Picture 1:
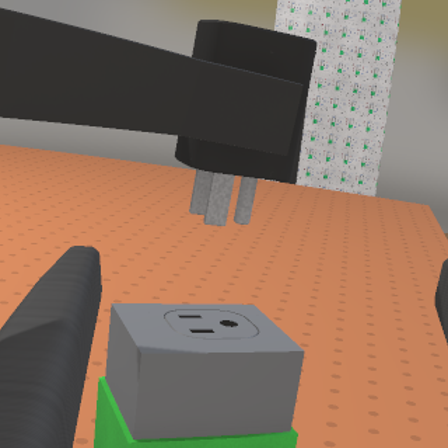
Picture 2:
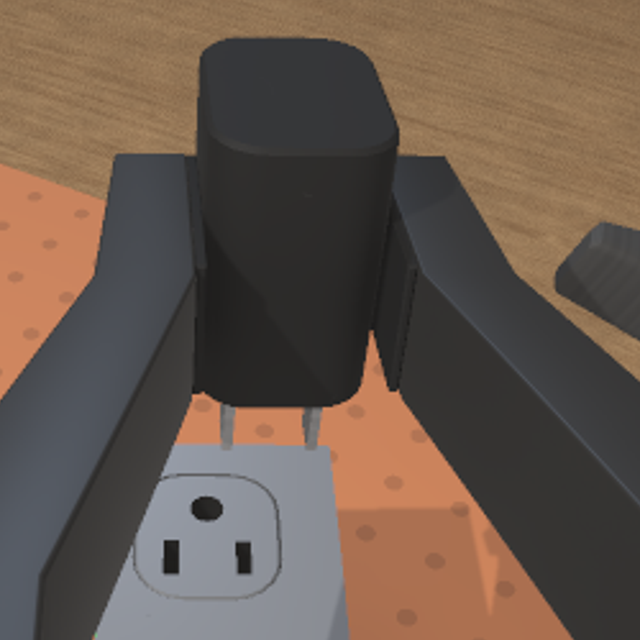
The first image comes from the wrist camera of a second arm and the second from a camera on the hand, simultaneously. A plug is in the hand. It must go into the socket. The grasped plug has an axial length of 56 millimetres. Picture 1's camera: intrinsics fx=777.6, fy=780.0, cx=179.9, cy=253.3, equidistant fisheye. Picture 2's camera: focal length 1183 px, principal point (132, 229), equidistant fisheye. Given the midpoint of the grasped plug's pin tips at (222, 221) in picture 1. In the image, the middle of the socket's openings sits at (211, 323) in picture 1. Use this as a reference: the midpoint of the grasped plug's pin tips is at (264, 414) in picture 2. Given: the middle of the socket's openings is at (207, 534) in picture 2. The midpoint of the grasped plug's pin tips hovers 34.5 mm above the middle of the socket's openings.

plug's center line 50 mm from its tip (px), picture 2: (292, 130)
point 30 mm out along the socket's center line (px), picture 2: (215, 419)
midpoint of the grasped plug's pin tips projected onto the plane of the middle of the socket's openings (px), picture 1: (209, 332)
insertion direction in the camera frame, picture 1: [-0.11, 0.96, 0.25]
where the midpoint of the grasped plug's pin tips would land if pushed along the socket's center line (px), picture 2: (249, 548)
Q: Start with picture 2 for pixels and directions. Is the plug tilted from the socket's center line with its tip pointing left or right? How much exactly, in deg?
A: 0°
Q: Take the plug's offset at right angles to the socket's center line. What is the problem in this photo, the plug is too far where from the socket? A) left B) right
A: B
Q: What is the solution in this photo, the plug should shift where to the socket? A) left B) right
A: A
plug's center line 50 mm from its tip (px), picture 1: (254, 51)
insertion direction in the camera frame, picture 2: [0.00, 0.79, 0.61]
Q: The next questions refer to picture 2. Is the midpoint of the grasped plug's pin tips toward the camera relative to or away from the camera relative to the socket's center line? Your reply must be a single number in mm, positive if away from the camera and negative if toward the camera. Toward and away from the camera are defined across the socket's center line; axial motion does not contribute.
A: -2.4
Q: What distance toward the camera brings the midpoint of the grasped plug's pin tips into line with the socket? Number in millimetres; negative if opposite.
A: -2.4
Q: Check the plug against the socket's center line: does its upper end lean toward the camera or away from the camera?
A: away
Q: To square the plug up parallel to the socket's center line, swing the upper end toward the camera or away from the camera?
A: toward
